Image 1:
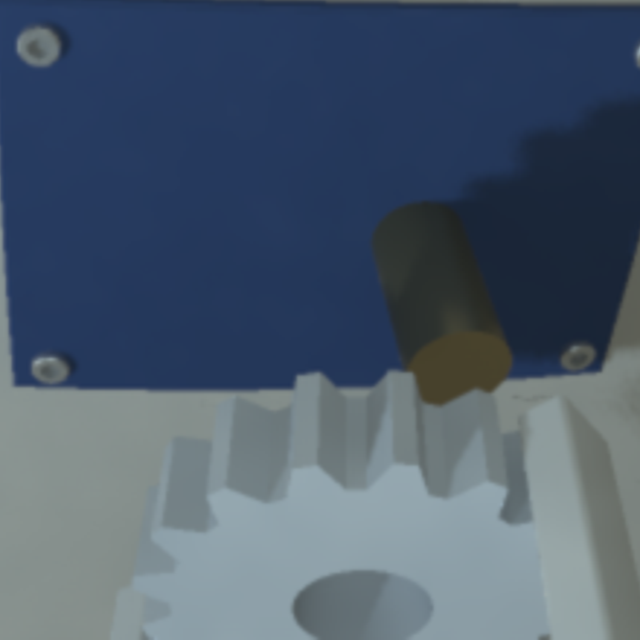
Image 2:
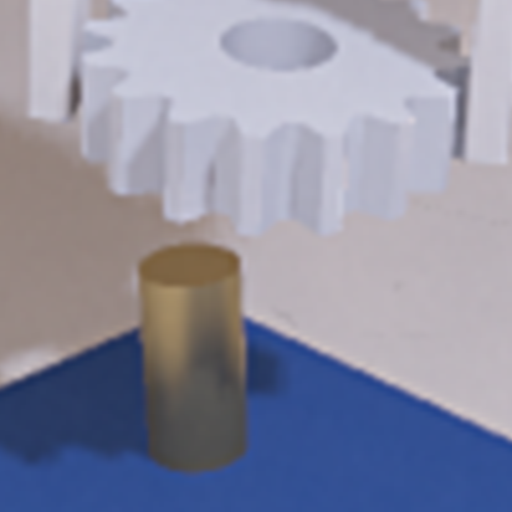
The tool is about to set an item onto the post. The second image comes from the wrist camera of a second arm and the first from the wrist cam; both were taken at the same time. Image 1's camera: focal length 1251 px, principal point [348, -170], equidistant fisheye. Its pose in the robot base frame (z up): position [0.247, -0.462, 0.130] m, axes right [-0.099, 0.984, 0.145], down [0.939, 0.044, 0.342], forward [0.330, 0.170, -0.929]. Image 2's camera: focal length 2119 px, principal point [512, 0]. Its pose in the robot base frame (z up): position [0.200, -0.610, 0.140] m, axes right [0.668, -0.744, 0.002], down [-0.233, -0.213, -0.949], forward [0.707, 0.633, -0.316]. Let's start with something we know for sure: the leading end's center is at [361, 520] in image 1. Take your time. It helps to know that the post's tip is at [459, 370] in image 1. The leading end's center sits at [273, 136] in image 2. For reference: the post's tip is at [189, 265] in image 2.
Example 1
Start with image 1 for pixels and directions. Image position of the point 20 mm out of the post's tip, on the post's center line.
[500, 498]
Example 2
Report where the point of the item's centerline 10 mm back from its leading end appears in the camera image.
[362, 595]
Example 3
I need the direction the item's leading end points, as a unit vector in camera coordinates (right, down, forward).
[0.00, -0.31, 0.95]
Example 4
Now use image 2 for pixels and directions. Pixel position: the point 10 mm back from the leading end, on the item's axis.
[277, 59]
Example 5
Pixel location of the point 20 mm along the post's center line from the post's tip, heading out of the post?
[182, 112]
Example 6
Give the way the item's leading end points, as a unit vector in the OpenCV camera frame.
[-0.10, 0.90, 0.42]
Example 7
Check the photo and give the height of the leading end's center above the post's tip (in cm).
2.04
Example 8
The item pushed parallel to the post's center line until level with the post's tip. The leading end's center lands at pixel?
[278, 296]
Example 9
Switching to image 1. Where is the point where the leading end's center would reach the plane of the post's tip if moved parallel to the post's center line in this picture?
[334, 384]
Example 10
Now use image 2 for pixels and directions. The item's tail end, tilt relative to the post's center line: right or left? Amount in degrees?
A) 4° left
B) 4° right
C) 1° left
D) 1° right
B
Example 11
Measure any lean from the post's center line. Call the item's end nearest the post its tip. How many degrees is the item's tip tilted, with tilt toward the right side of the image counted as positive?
-4°
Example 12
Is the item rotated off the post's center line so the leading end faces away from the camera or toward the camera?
away
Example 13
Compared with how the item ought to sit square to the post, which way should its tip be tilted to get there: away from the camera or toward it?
Toward it
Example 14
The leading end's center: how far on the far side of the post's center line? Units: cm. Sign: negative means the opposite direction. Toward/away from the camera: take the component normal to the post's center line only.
-1.01
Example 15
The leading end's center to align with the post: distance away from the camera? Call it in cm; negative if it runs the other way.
+1.01
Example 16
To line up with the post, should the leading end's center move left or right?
left
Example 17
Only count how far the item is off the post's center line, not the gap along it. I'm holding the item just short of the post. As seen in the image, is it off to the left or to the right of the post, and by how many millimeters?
To the right, 10.4 mm
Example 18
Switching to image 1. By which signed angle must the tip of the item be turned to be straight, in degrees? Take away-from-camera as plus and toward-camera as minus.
-4°
